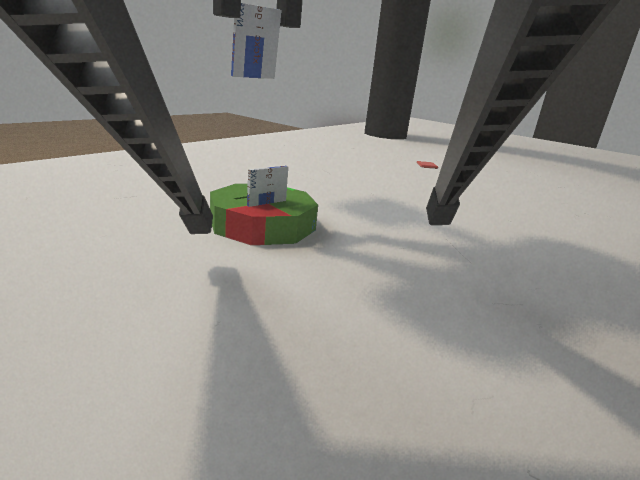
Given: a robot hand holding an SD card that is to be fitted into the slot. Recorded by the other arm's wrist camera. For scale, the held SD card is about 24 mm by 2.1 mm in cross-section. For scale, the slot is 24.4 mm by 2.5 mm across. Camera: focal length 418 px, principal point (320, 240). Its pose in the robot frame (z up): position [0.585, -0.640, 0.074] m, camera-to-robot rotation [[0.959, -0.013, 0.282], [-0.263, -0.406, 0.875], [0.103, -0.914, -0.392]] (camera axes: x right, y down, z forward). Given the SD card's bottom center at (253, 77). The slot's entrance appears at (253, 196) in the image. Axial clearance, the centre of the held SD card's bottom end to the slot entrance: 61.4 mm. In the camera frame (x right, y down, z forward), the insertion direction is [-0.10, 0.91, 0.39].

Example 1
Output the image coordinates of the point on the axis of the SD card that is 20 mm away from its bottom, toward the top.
(256, 34)
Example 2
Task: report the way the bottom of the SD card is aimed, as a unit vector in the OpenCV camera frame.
[-0.16, 0.87, 0.47]
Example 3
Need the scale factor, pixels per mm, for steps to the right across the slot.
1.8
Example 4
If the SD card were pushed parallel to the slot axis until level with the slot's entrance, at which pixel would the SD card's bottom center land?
(248, 193)
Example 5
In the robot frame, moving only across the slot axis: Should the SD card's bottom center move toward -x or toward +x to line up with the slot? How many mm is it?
2 mm +x
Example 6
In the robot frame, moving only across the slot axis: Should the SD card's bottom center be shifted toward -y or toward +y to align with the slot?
-y
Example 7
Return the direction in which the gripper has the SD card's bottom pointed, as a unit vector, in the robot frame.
[-0.03, 0.10, -0.99]
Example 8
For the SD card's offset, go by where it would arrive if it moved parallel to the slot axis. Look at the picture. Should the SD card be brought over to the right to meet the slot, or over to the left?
right
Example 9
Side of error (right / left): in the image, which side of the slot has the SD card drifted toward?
Left
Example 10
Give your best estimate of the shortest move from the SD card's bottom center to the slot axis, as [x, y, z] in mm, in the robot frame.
[2.2, -3.6, 0.0]
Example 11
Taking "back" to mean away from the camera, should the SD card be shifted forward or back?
forward
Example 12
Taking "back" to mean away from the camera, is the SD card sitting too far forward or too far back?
too far back
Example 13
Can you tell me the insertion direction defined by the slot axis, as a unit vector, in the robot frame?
[0.00, 0.00, -1.00]
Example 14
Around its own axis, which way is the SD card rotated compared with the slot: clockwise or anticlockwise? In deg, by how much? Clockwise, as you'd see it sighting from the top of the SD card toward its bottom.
3° clockwise
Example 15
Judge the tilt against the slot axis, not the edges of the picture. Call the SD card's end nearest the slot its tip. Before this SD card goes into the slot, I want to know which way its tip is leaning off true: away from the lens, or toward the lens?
Away from the lens
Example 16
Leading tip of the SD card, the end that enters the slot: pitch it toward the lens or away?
Toward the lens
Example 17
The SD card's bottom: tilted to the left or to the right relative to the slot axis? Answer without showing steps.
Left
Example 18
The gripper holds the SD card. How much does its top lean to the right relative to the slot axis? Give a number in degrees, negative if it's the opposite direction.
+2
